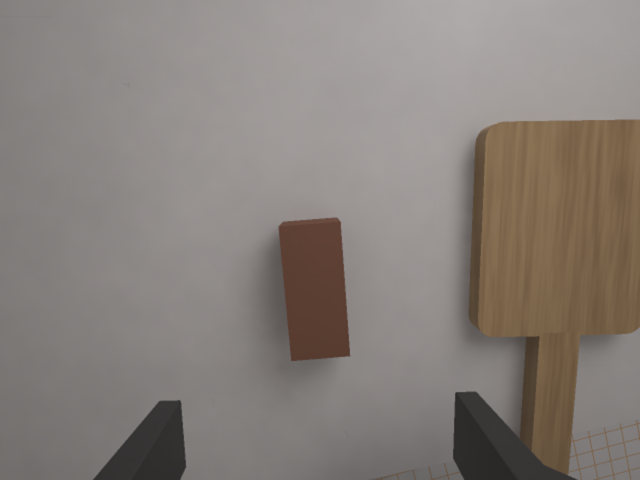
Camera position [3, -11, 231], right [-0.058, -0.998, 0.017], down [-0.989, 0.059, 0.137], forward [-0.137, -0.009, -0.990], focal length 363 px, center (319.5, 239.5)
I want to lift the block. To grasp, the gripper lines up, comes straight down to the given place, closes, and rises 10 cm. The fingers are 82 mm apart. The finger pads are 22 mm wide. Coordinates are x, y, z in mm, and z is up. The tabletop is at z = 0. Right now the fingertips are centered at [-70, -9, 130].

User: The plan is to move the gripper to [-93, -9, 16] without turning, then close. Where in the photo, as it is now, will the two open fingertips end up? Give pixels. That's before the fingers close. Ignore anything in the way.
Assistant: [253, 347] and [384, 343]

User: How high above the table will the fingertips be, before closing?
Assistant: 16 mm

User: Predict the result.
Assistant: It's held firmly, and lifts cleanly.
